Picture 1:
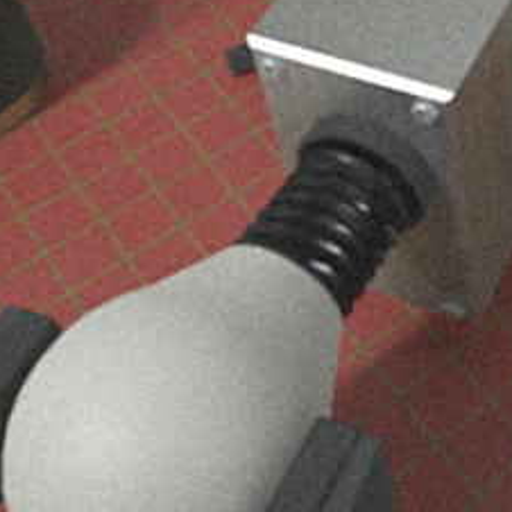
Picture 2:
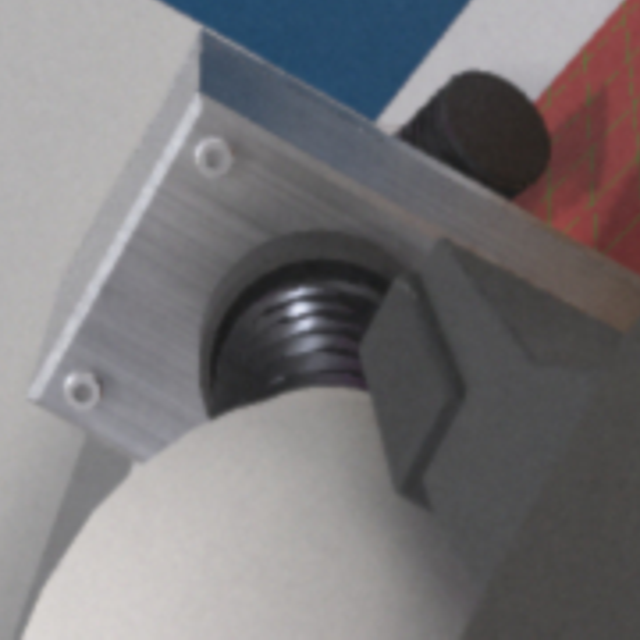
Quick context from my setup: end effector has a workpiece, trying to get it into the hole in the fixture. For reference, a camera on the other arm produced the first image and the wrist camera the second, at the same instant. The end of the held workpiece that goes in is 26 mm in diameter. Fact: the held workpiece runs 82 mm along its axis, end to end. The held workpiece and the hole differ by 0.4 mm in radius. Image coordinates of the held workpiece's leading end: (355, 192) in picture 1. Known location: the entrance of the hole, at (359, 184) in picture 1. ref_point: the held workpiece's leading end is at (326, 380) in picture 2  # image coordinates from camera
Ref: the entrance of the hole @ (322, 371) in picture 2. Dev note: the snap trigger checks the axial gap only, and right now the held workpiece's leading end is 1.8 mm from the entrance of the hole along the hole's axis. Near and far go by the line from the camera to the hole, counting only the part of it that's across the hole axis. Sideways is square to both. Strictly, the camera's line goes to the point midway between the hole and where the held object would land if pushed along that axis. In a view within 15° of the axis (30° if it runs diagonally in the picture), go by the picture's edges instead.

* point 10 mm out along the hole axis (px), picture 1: (335, 223)
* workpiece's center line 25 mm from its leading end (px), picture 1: (284, 289)
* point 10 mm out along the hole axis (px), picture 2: (330, 415)
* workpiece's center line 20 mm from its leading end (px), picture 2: (332, 483)
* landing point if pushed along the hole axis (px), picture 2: (324, 372)
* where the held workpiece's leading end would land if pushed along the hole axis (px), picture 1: (360, 185)
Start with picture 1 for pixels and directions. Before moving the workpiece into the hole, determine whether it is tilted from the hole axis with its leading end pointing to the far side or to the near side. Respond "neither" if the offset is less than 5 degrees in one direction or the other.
neither
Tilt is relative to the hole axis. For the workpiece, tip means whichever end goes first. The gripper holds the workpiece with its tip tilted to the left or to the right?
The tip is tilted to the right.
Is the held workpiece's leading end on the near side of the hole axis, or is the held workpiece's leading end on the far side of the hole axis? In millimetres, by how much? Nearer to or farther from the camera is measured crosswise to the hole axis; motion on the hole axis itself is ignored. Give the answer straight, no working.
0.3 mm to the far side
